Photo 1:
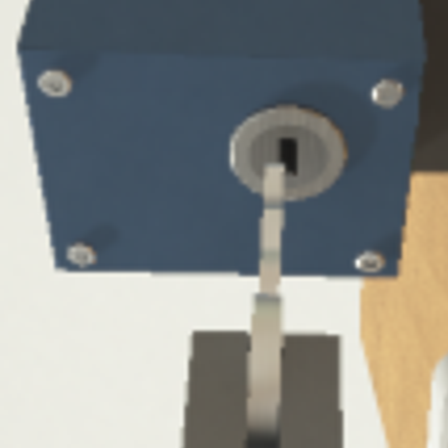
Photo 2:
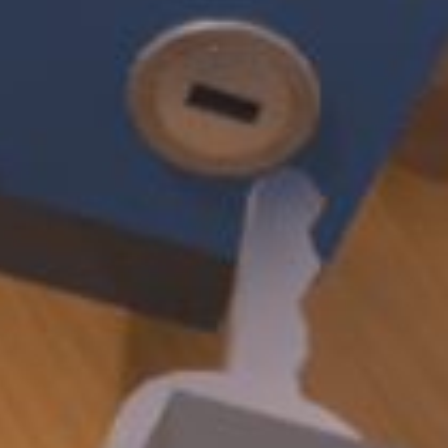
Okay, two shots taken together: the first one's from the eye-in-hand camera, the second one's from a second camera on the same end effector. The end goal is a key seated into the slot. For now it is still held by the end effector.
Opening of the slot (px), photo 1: (288, 156)
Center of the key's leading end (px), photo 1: (274, 169)
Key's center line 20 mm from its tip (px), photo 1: (270, 267)
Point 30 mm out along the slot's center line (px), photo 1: (286, 286)
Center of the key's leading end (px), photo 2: (291, 180)
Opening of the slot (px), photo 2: (223, 104)
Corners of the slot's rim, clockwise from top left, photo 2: (193, 81), (264, 103), (253, 126), (183, 104)
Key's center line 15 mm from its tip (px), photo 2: (277, 284)
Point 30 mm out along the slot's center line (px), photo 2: (212, 317)
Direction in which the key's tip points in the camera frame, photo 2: [0.06, -0.71, 0.70]
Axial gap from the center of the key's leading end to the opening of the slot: 11.1 mm
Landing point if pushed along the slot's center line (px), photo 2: (292, 107)
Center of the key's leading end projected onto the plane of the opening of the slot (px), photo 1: (275, 124)
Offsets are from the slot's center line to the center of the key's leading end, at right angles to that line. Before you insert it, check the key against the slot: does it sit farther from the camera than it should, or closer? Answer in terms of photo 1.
Closer
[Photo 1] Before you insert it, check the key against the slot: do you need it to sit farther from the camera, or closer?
Farther
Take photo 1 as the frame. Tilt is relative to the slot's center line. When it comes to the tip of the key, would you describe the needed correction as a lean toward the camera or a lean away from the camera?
Away
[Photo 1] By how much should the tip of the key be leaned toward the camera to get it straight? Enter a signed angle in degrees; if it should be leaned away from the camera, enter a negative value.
-4.5°
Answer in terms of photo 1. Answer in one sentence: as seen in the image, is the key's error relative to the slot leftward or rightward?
Its error is leftward.
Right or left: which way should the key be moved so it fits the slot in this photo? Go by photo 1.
right
